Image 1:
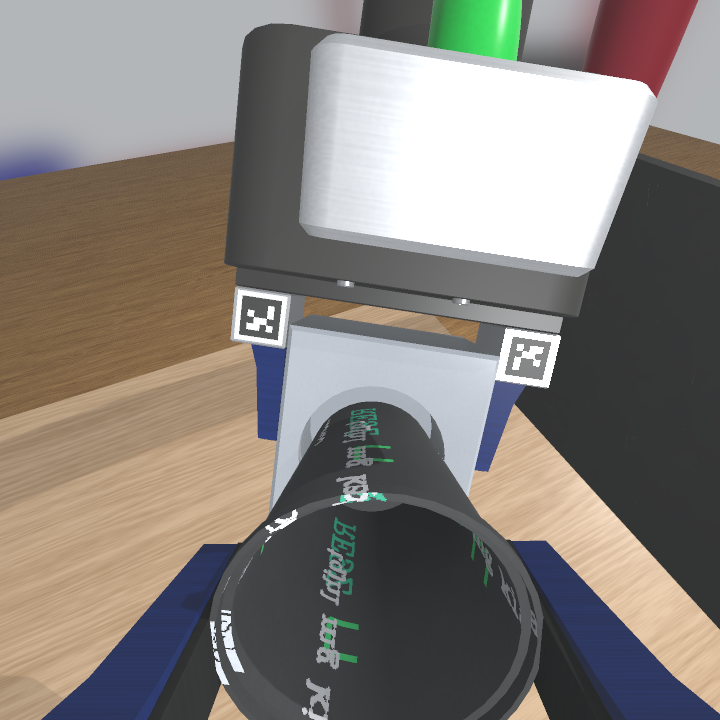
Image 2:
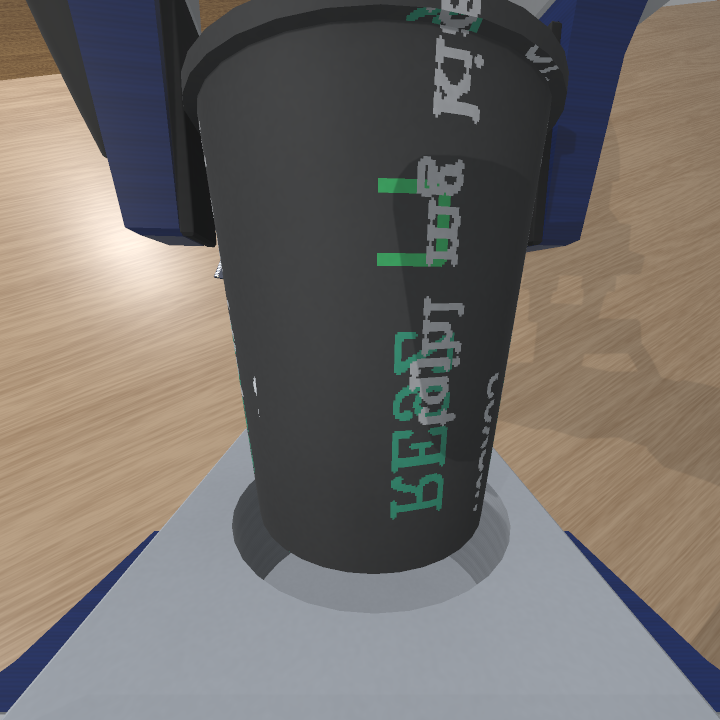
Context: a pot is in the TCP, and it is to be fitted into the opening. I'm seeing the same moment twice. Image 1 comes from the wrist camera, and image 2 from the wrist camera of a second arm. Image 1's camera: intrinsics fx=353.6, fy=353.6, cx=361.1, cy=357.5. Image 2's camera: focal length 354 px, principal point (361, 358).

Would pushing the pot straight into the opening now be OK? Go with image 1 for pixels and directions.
Yes. It's lined up and straight, so slide it straight in.

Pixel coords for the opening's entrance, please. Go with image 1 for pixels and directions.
(371, 456)

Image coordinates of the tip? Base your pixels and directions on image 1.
(371, 458)

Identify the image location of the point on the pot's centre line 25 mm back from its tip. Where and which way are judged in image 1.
(372, 507)

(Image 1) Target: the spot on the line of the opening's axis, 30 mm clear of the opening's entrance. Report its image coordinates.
(372, 517)

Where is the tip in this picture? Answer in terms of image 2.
(369, 490)

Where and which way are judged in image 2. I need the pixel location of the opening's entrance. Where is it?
(369, 497)

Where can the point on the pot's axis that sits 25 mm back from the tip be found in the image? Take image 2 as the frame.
(370, 350)

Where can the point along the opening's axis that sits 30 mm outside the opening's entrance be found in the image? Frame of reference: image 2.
(370, 327)

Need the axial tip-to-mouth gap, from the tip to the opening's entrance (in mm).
1.2

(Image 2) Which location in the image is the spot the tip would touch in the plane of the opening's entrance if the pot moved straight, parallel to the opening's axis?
(369, 497)

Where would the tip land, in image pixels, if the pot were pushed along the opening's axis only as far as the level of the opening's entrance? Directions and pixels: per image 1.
(371, 456)
